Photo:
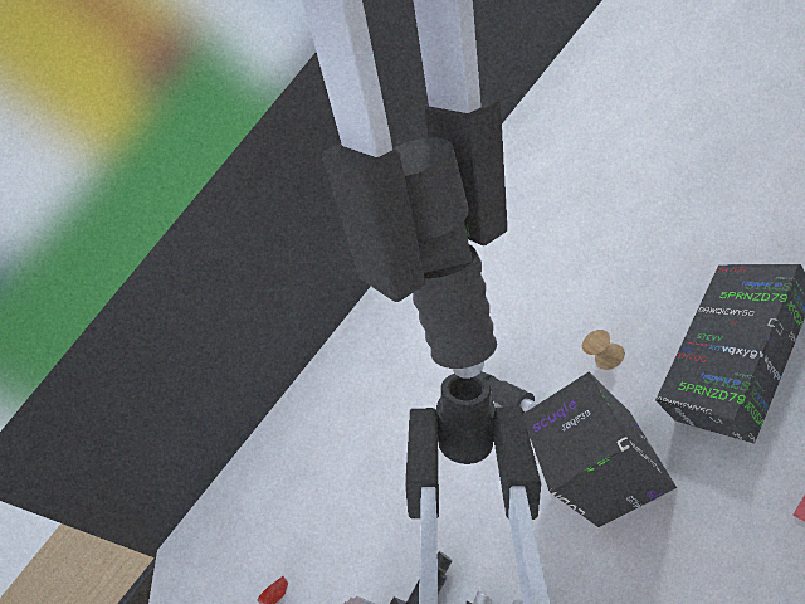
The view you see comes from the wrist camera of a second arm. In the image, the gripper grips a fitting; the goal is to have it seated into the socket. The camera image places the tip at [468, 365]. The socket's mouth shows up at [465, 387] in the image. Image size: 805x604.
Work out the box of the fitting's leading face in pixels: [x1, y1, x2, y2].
[452, 354, 483, 378]

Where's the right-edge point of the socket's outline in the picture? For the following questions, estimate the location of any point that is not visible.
[482, 388]

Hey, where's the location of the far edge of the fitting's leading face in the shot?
[467, 354]

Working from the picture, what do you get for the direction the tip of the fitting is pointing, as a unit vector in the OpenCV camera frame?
[0.26, 0.73, 0.63]

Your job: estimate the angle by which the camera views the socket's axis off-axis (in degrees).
46

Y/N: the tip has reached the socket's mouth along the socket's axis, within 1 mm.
no

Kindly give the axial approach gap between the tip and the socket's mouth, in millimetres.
11.1

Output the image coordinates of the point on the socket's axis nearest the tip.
[465, 359]

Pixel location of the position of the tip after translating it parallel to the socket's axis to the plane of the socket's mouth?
[467, 394]

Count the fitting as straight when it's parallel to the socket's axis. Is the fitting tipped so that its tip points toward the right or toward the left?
Its tip points toward the right.

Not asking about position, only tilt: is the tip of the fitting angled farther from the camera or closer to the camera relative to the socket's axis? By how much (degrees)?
8 deg farther

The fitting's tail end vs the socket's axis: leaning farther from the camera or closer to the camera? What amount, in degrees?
8 deg closer

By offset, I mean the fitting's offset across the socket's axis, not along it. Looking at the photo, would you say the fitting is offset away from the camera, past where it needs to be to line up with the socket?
No

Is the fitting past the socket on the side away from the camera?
No
